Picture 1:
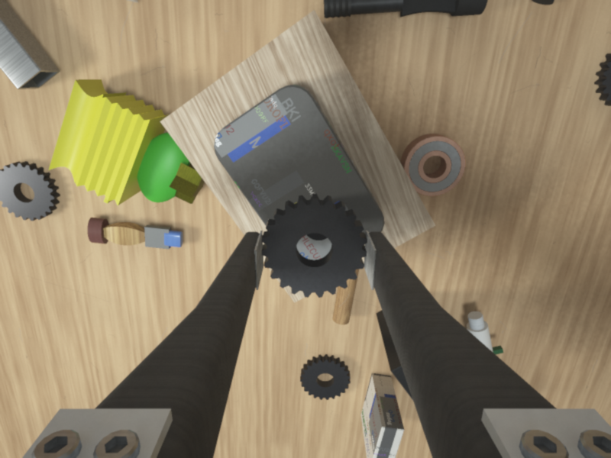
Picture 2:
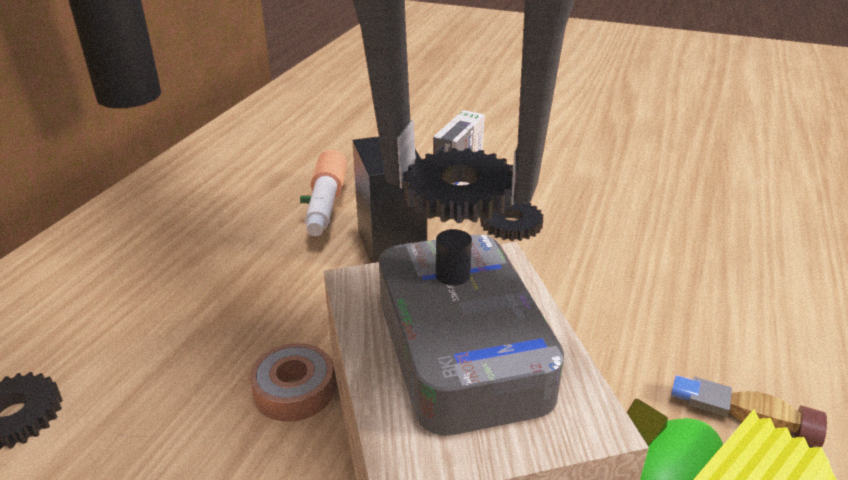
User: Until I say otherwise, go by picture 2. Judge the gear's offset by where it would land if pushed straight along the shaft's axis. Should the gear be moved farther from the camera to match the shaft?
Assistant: Yes

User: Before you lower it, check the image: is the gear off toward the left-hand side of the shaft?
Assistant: No

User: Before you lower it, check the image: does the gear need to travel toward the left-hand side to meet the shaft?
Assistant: Yes

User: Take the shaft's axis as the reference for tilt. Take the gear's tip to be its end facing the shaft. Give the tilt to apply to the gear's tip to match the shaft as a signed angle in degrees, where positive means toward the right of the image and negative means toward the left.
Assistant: -2°

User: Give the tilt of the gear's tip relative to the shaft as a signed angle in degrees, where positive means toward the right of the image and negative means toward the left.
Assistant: +2°

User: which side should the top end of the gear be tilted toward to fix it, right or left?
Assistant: right
